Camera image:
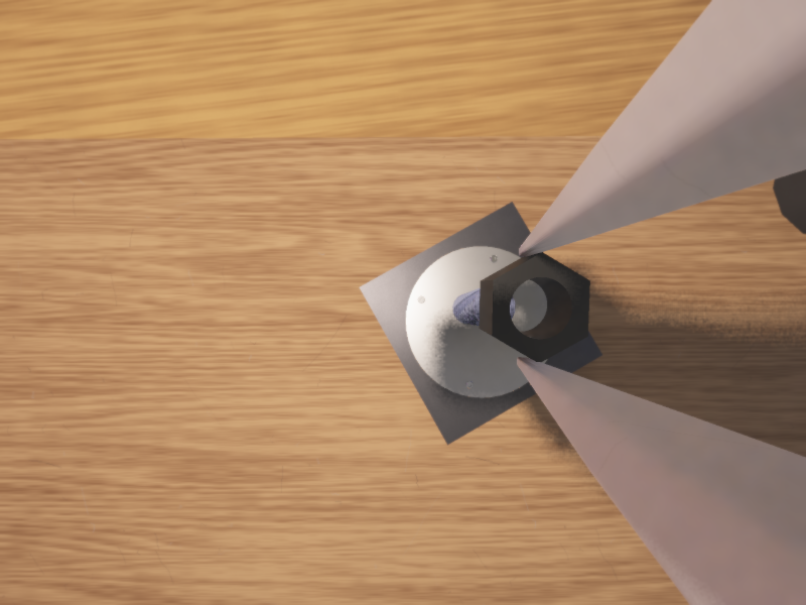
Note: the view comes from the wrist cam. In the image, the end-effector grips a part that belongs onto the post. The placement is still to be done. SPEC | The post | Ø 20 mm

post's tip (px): (494, 306)
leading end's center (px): (520, 305)
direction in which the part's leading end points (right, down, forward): [0.00, -0.05, 1.00]
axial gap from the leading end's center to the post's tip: 18.1 mm
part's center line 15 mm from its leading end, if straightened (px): (538, 303)
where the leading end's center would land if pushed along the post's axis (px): (504, 306)
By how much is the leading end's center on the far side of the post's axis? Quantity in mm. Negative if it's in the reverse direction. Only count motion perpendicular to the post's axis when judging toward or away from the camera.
4.5
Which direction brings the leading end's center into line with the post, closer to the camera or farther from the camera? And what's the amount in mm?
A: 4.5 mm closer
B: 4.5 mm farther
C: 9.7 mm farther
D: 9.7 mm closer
A
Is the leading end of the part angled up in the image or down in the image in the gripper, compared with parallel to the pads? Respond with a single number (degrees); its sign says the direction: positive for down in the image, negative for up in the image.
-3
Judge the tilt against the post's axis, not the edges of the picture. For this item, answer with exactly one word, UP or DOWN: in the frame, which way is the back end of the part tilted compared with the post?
DOWN
